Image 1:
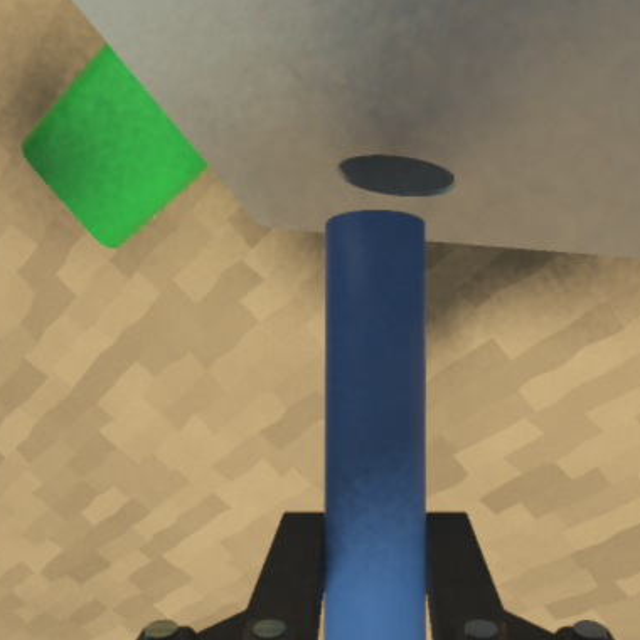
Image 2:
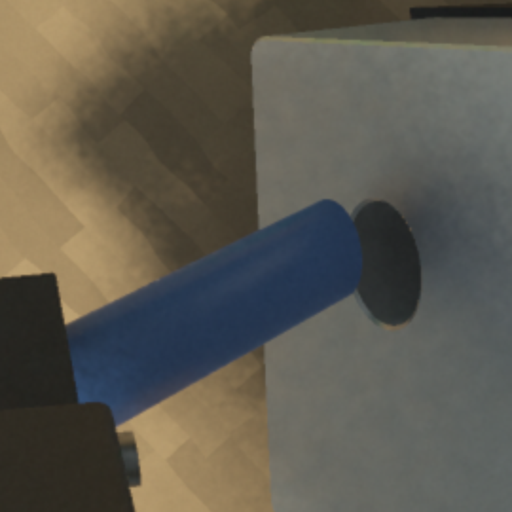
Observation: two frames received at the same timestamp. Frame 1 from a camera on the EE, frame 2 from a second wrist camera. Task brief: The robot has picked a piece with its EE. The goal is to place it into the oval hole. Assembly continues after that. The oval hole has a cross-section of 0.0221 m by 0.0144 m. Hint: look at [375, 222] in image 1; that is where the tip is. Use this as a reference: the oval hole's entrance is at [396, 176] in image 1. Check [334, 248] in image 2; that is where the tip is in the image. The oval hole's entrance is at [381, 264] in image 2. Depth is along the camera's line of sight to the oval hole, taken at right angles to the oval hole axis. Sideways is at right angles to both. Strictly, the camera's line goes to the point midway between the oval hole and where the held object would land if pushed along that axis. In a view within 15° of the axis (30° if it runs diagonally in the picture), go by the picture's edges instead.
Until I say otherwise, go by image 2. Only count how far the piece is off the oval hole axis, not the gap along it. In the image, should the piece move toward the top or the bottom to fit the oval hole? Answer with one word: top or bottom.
bottom
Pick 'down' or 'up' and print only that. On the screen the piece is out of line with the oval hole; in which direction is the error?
up
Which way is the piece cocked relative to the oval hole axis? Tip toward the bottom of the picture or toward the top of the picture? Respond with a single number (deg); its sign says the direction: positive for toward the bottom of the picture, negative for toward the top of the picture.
-9
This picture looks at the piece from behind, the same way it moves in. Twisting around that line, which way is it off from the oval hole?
Clockwise.
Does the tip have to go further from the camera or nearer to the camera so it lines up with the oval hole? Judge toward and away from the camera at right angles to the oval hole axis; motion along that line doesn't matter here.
Nearer
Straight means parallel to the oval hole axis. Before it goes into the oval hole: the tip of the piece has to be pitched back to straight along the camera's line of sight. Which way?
Away from the lens
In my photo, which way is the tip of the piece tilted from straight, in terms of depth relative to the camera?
Toward the camera
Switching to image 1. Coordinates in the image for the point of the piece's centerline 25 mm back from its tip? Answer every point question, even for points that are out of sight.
[375, 350]
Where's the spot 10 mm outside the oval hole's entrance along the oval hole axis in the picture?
[386, 228]
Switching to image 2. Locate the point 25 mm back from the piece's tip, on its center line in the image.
[230, 303]
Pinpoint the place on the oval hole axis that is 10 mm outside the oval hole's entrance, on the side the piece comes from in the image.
[341, 275]
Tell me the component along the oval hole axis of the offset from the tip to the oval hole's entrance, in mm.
8 mm
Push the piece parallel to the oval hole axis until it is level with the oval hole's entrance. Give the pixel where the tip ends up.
[364, 240]
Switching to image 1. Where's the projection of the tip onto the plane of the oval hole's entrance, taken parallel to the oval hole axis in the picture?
[382, 184]
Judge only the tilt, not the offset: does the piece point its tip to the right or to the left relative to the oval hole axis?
Left
